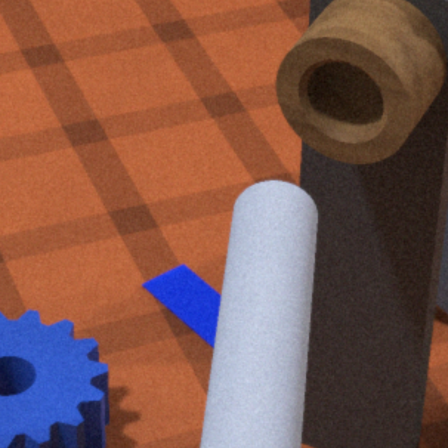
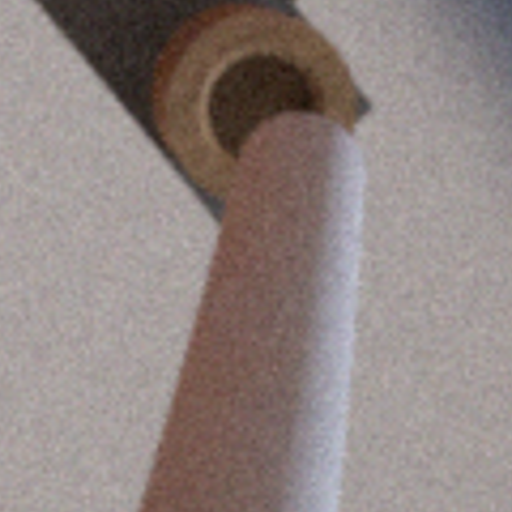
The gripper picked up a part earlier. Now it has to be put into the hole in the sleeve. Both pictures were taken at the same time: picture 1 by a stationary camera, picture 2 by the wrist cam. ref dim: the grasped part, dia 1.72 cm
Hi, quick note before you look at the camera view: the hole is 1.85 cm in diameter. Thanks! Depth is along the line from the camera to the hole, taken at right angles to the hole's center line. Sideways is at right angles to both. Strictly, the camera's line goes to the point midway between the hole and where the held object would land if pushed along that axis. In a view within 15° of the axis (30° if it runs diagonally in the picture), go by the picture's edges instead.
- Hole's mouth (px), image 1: (342, 101)
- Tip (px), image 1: (275, 215)
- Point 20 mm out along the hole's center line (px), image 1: (305, 149)
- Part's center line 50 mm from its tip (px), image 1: (257, 381)
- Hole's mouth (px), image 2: (262, 110)
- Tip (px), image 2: (300, 171)
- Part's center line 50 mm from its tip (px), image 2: (265, 374)
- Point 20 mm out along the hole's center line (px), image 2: (286, 127)
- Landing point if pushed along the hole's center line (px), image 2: (245, 125)
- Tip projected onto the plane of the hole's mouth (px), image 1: (358, 105)
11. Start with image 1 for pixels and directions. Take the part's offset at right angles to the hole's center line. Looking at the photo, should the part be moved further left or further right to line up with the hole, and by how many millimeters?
Further left, 3.3 mm
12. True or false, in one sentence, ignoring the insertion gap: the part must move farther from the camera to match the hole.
True, it must move farther from the camera.
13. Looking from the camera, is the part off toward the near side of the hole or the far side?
Near side
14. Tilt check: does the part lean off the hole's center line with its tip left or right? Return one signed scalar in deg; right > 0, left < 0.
-18
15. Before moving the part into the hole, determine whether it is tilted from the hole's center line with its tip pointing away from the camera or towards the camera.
Away
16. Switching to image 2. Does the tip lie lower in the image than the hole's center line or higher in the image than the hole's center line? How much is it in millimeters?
Lower, 2.6 mm
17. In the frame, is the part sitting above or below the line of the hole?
Below
